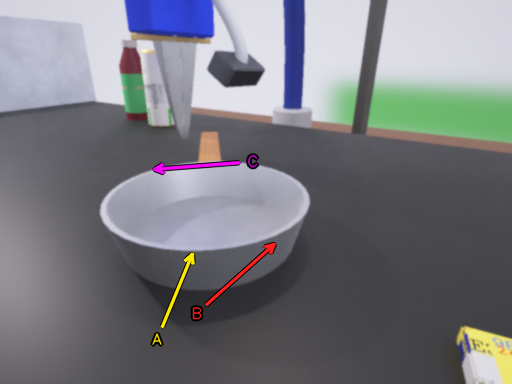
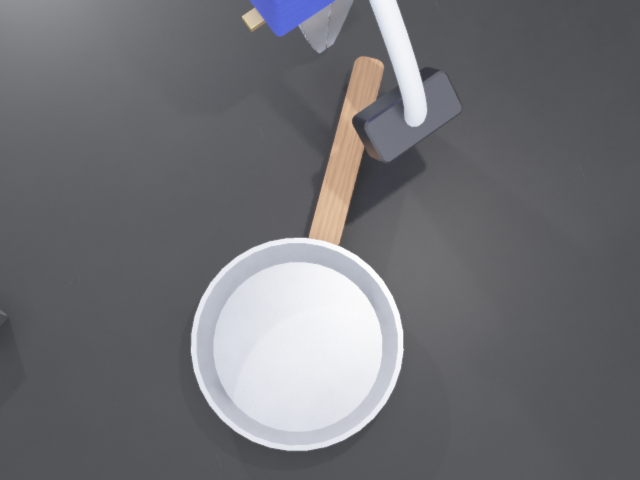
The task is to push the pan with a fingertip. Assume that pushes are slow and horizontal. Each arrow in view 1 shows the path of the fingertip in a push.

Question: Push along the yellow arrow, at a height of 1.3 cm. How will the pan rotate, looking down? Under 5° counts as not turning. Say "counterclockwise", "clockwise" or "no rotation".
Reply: no rotation
